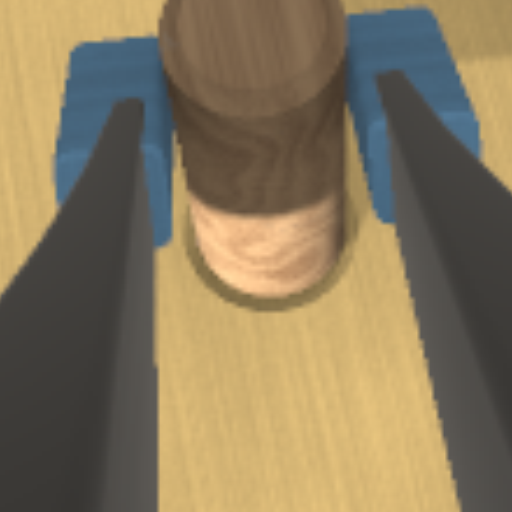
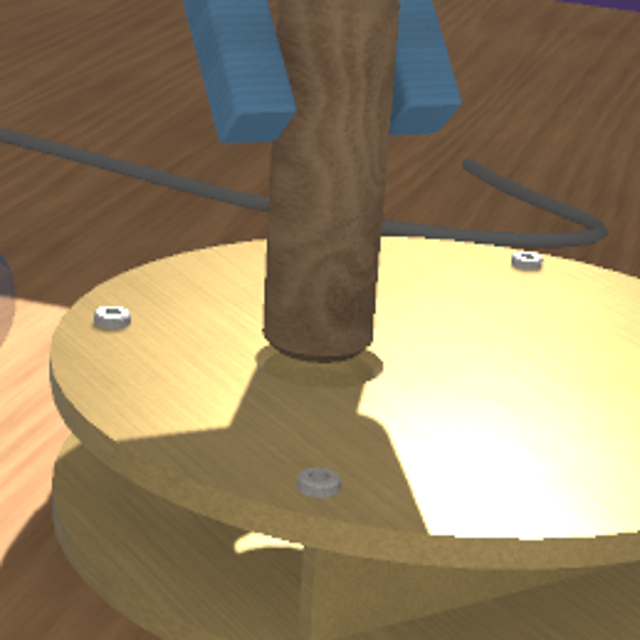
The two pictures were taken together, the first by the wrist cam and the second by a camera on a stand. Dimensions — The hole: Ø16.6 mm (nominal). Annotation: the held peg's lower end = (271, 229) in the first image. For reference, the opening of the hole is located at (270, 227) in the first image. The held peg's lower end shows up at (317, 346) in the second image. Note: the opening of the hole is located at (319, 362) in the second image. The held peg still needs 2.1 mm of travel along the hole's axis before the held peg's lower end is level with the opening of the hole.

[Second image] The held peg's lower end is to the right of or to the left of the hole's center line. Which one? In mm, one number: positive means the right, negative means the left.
-0.5
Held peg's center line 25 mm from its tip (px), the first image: (263, 140)
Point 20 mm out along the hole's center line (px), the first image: (263, 158)
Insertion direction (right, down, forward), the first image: [0.07, 0.45, 0.89]
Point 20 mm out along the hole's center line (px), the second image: (328, 230)
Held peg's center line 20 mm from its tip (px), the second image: (325, 214)
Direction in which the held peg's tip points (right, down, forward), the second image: [-0.09, 0.87, 0.48]
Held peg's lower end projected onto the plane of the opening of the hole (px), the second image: (316, 359)
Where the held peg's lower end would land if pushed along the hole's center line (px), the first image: (272, 235)
